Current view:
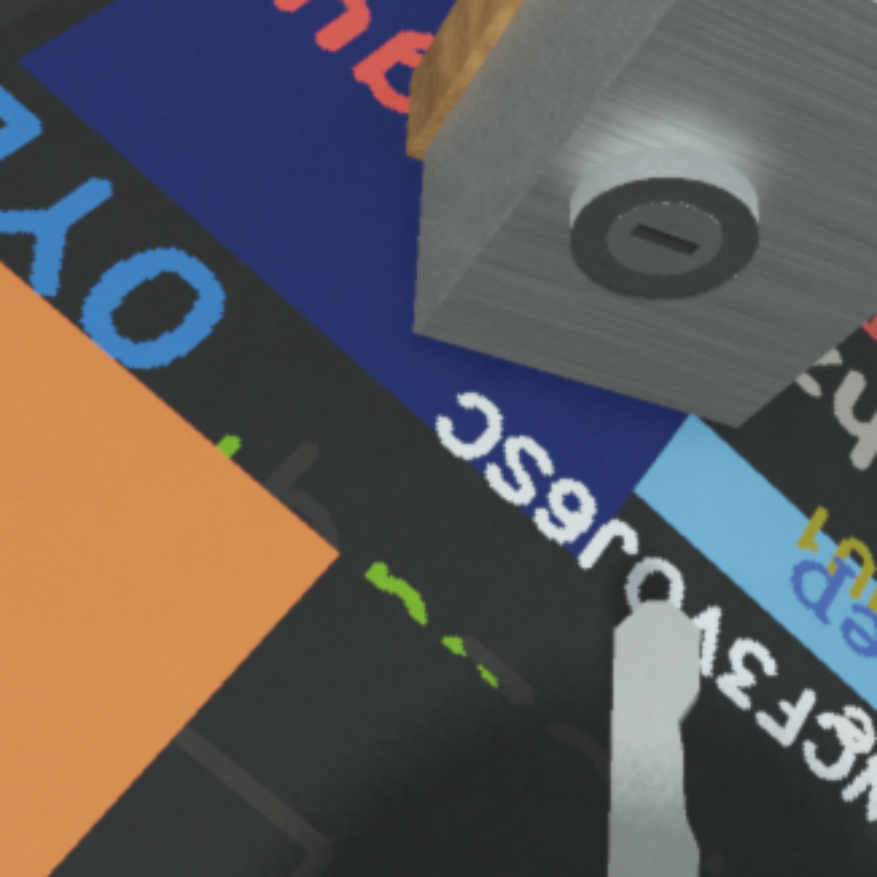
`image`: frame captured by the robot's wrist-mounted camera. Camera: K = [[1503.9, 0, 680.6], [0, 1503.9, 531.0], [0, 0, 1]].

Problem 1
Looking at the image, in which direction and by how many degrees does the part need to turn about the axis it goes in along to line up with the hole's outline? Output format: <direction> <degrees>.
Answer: clockwise 30

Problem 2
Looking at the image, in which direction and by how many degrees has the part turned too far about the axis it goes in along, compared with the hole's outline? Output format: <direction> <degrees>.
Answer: counterclockwise 30

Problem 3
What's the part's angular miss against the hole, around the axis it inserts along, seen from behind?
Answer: 30 degrees counterclockwise

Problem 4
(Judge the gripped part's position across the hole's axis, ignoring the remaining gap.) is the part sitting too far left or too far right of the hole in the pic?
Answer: too far left

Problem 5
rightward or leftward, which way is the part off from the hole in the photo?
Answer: leftward

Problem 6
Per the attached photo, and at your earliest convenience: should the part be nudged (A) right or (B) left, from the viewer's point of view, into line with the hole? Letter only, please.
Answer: A

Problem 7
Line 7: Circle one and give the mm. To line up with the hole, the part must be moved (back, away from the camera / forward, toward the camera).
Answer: Back, away from the camera, 15.2 mm

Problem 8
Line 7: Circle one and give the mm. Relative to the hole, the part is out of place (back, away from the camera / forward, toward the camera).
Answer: Forward, toward the camera, 15.2 mm

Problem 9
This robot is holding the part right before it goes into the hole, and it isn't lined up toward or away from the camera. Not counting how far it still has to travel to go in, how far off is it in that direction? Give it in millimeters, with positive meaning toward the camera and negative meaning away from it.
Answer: +15.2 mm

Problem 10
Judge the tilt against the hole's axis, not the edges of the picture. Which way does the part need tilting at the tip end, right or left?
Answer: Left

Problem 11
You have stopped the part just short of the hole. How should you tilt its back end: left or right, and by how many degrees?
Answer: Right, 2°

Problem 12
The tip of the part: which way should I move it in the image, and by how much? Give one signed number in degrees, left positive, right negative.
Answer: 2°
